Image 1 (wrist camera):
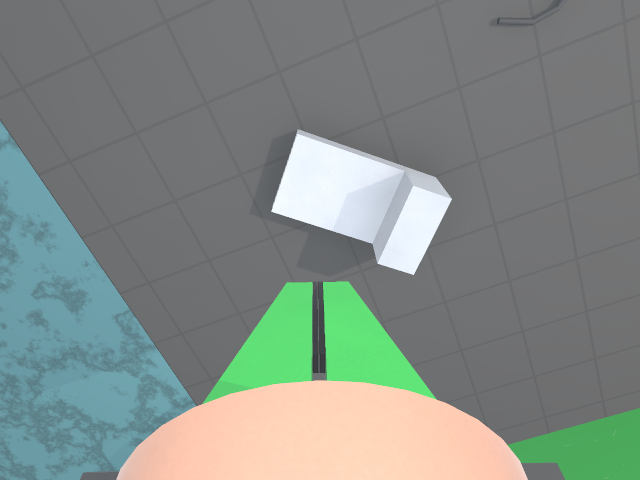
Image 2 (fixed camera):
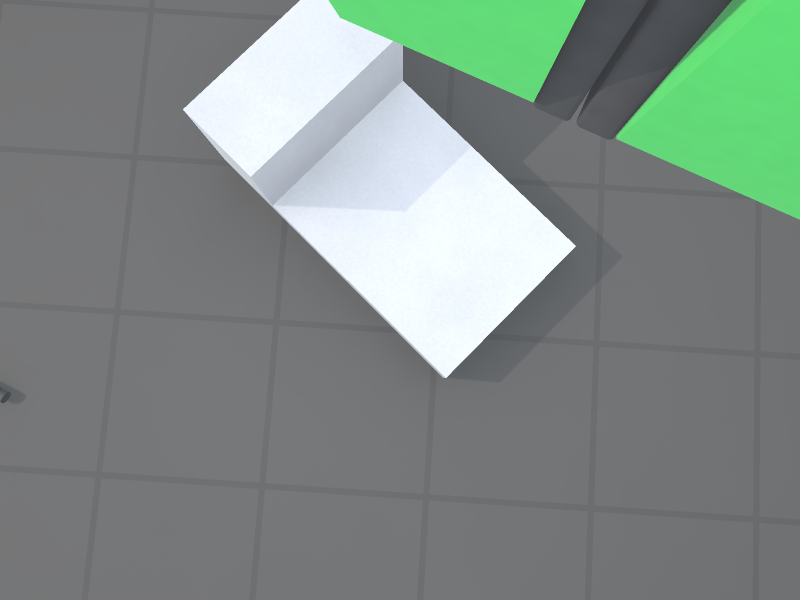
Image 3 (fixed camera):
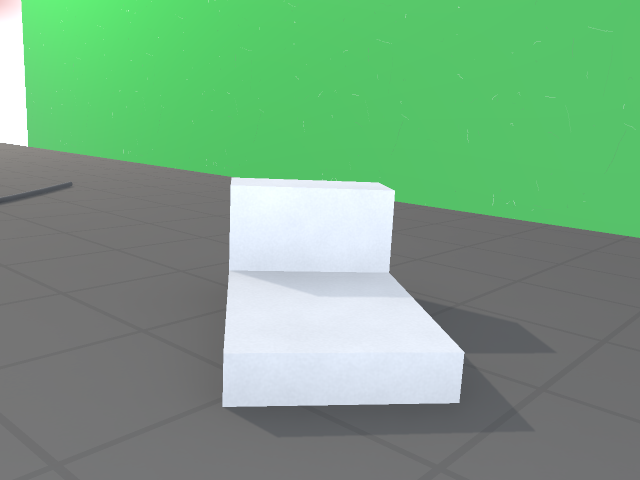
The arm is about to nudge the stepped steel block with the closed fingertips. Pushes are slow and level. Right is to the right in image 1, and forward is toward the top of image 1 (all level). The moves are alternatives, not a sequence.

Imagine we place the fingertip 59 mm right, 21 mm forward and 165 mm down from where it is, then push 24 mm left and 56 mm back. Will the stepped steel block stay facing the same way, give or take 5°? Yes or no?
Yes

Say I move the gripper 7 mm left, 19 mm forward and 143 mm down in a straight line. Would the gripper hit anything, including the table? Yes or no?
No

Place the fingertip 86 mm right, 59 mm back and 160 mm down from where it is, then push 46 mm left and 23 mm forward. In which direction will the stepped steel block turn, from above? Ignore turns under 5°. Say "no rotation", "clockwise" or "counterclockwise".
no rotation

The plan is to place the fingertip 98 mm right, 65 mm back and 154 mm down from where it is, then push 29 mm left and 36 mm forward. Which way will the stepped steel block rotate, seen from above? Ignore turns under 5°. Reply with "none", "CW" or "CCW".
CCW

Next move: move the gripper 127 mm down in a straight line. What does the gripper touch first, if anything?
Nothing

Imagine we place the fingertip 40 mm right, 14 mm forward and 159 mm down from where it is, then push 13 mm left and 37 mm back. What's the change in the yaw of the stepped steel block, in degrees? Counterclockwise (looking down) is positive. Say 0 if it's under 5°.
23

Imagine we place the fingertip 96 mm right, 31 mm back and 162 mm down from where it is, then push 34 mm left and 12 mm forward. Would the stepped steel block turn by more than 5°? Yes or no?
Yes

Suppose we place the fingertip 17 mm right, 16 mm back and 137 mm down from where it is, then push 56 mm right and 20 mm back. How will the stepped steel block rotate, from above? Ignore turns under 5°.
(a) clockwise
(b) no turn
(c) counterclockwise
a

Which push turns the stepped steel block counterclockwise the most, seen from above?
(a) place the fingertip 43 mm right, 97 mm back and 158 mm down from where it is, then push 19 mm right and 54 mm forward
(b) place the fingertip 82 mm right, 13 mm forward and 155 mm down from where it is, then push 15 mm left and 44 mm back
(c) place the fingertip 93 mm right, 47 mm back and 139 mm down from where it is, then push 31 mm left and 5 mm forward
(a)

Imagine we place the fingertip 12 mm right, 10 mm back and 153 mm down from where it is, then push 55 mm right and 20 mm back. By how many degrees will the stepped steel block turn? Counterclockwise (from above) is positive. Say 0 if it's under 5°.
-23

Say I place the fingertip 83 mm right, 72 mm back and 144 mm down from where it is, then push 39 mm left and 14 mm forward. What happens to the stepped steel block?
It slides, and turns clockwise by about 25° (seen from above).

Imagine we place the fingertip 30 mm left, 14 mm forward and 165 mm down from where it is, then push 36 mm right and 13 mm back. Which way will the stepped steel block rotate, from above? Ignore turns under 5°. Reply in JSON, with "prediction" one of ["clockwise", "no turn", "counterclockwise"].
{"prediction": "clockwise"}

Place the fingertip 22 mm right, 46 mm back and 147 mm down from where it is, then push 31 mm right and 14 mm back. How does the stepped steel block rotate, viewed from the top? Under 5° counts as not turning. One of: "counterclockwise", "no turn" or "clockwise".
counterclockwise

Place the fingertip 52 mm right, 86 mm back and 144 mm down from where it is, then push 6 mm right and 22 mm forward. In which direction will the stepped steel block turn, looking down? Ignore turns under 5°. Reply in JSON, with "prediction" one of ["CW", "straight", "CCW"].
{"prediction": "CCW"}
